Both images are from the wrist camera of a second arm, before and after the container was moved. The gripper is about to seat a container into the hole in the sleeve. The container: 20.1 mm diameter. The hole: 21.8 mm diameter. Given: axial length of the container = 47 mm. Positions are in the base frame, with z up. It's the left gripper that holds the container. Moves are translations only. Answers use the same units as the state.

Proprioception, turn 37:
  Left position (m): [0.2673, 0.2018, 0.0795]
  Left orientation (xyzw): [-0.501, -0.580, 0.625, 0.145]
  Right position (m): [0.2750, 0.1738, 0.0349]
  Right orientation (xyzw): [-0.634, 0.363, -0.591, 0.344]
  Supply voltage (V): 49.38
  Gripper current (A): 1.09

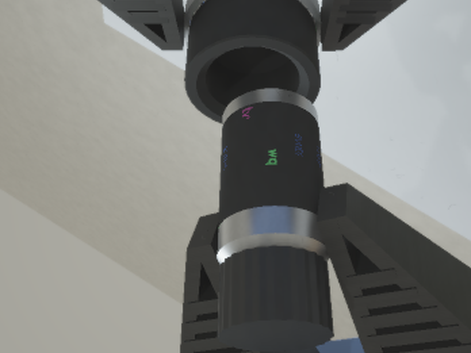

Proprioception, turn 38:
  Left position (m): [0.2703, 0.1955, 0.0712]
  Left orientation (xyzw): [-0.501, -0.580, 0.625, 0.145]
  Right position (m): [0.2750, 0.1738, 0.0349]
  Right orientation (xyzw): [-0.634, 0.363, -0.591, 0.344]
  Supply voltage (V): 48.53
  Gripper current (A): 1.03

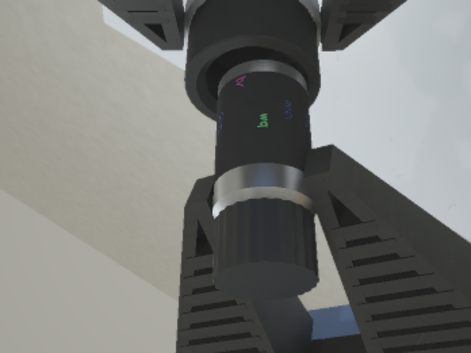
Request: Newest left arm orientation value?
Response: [-0.501, -0.580, 0.625, 0.145]
